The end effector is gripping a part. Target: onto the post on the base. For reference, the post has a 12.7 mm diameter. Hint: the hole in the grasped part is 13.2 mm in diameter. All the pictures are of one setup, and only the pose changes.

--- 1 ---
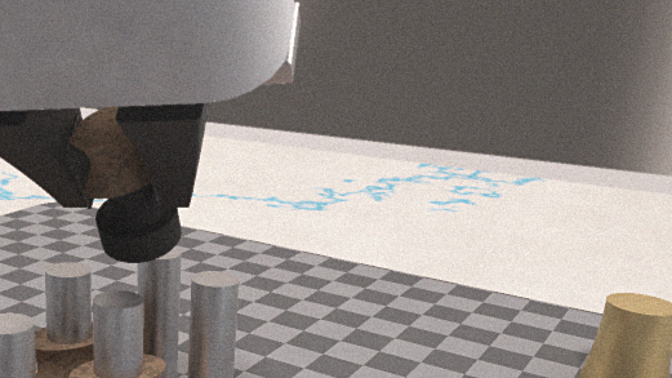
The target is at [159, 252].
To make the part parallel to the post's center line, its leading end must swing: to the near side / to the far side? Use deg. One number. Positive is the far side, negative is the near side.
-22

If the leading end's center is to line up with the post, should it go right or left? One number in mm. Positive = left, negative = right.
-5.3

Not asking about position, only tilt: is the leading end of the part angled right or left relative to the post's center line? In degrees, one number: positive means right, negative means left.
+10

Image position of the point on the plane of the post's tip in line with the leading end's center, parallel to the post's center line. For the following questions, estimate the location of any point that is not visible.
[141, 253]

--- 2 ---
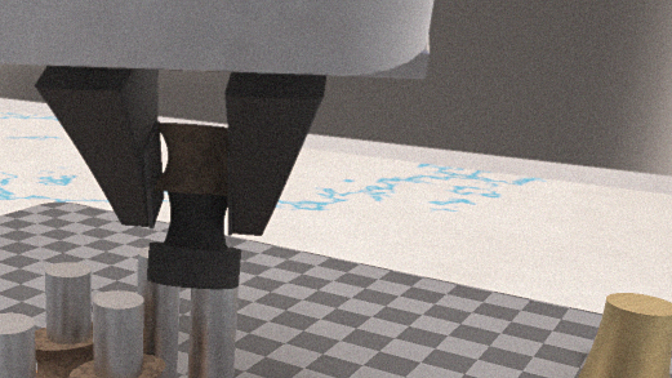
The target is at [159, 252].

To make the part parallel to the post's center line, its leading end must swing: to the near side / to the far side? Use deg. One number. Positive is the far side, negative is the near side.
+13

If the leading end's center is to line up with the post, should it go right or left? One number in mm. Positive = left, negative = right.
+9.1

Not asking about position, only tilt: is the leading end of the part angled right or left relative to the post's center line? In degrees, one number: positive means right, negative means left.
-2

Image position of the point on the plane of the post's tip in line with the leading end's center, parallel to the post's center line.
[191, 293]

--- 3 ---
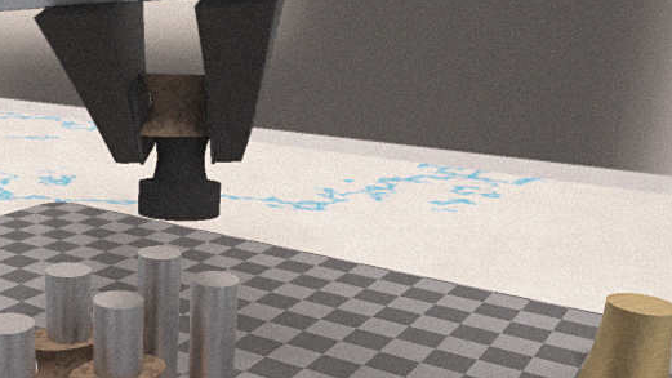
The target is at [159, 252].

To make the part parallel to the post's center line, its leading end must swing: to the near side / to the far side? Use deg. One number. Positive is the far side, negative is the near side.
+6

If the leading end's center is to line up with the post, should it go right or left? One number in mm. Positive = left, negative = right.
+5.1

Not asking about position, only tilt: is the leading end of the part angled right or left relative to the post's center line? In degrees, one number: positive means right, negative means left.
0

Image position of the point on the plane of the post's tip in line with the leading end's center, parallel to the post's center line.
[177, 253]

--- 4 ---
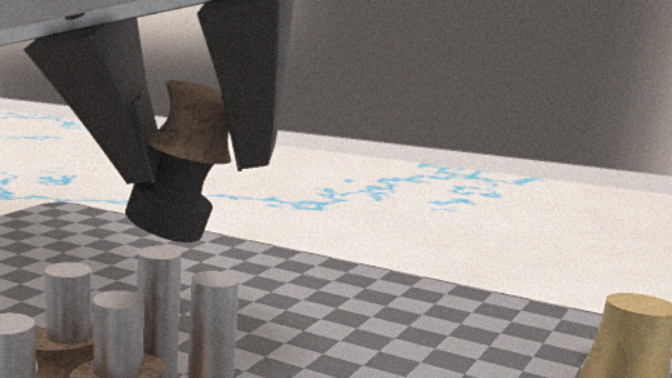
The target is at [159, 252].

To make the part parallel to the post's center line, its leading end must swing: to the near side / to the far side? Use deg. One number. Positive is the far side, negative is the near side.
-5

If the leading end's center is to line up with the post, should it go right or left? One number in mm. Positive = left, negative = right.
+0.9

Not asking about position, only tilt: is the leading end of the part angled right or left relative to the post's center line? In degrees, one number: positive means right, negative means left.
-17

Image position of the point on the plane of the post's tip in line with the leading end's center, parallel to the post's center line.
[162, 254]

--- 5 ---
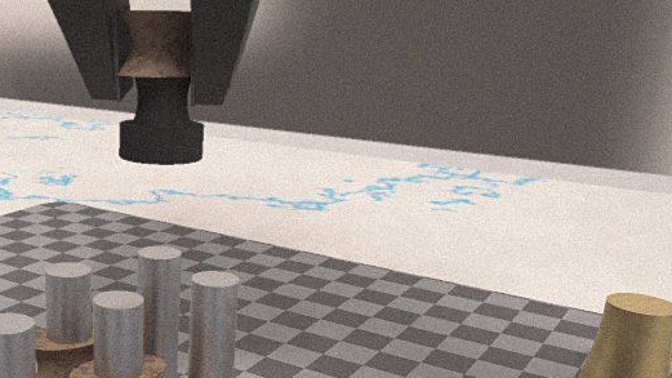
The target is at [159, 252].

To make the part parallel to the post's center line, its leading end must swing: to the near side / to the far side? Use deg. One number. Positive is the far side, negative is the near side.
+1

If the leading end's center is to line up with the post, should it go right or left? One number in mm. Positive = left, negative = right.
-0.4

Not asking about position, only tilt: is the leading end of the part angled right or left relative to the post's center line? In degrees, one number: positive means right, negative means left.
0

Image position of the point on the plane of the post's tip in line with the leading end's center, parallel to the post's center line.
[158, 254]

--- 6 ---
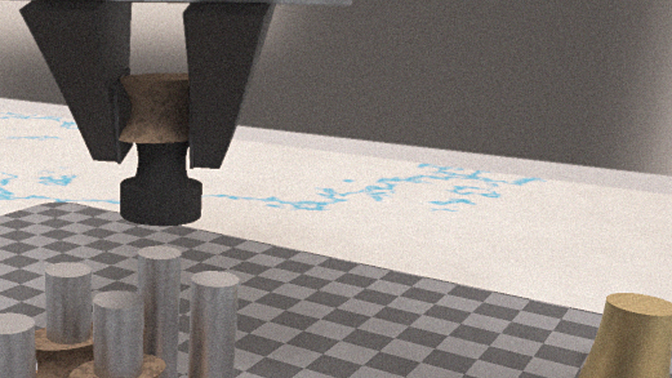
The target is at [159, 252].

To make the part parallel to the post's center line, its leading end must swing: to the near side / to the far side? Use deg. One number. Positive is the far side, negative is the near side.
0

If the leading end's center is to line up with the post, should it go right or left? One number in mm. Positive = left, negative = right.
0.0

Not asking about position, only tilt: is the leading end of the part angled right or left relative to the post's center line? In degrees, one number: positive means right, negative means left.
0

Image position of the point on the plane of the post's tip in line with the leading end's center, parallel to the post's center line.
[159, 252]

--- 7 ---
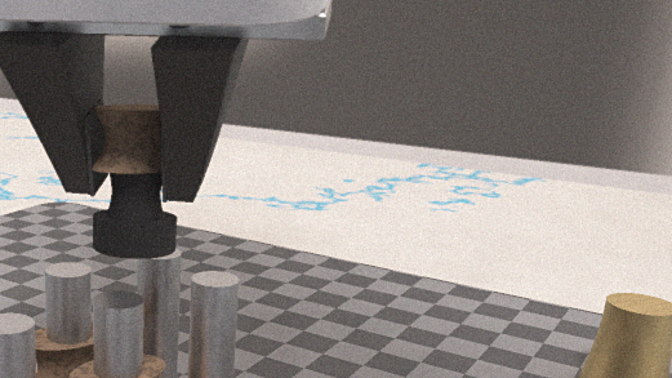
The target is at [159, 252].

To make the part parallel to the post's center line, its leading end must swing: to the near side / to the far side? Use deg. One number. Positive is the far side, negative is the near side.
+4

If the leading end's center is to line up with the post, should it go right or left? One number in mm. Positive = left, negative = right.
-7.3

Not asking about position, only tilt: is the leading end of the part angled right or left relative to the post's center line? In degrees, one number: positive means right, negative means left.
-1

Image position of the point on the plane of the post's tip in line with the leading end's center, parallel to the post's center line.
[133, 262]

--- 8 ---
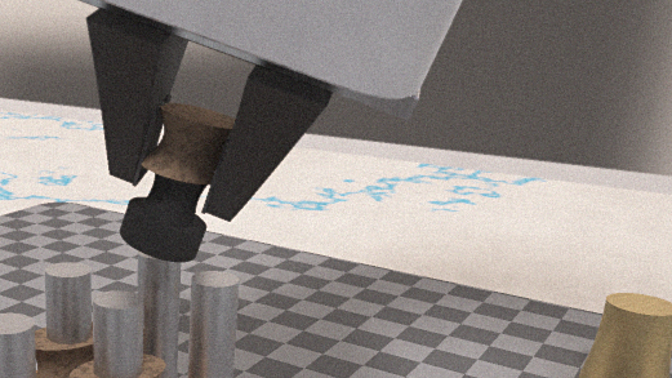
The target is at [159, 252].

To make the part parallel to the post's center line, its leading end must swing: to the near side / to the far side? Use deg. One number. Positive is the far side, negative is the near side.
-4

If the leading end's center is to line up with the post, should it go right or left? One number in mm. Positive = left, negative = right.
-0.6

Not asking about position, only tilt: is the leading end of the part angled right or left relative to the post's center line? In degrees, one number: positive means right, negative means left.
-17

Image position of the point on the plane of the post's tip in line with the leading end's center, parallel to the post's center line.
[157, 255]
